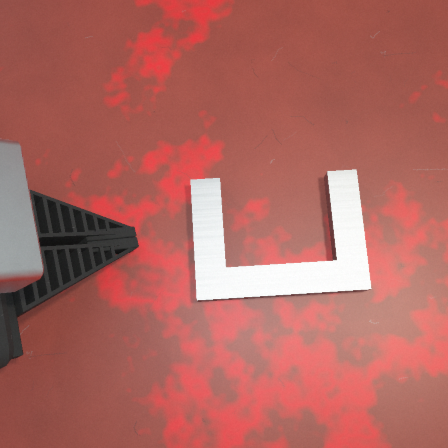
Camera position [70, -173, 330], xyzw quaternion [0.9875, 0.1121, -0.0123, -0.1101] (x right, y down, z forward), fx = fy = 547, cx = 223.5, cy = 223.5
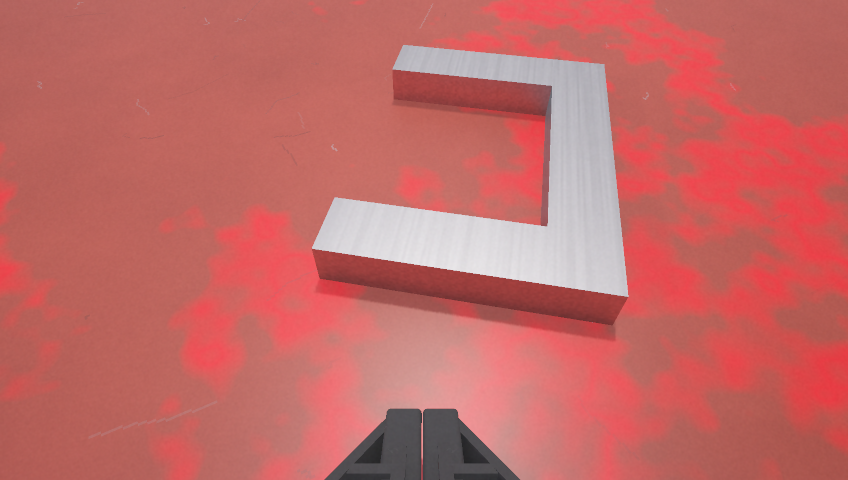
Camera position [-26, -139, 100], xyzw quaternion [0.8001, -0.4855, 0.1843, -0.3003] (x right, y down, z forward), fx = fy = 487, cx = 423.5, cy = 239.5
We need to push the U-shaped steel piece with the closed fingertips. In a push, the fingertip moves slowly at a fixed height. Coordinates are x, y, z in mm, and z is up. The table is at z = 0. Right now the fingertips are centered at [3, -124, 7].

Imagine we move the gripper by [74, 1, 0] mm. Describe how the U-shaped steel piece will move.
It slides, and turns counterclockwise by about 10° (seen from above).
